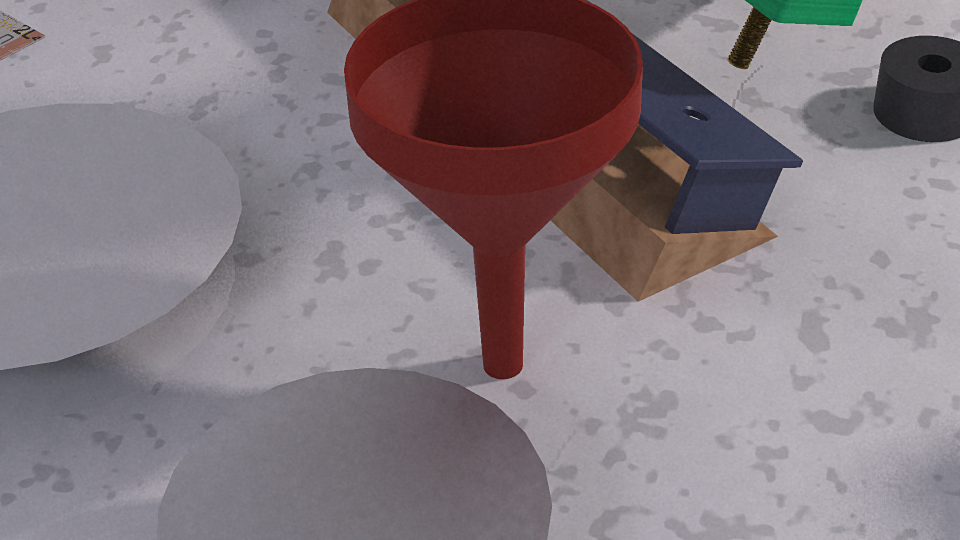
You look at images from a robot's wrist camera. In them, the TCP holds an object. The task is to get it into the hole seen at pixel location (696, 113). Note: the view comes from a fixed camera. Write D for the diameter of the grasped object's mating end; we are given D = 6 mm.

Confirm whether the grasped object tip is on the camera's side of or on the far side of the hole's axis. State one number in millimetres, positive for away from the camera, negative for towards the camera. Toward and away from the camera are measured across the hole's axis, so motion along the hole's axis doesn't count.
29.8

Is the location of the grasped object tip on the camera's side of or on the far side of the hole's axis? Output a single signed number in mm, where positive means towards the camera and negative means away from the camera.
-29.8

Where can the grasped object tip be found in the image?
[737, 64]

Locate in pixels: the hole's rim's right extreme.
[708, 118]

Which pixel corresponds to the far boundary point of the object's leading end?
[738, 60]

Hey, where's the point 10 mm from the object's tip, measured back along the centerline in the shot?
[754, 29]

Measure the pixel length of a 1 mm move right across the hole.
4.2

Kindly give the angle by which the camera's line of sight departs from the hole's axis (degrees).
71

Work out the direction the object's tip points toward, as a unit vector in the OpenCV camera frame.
[-0.34, 0.80, 0.50]

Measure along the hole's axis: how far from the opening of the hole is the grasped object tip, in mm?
6.0 mm

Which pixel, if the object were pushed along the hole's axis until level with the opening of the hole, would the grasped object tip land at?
[728, 85]

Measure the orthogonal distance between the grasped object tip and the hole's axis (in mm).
30.2
